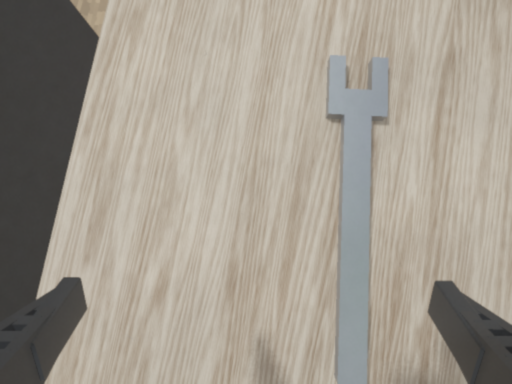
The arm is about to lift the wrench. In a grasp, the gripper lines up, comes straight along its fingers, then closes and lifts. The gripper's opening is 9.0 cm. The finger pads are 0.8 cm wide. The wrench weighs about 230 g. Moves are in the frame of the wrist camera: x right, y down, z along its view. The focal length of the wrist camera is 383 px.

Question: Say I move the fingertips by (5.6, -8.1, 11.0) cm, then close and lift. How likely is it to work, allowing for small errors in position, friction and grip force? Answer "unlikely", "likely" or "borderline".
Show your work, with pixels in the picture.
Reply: Open fingertips: (277, 92) and (441, 93)
Their height above the table: 1.9 cm
Way in: clear.
Between the pads: nothing. They close 0.9 cm short of it.
Answer: unlikely
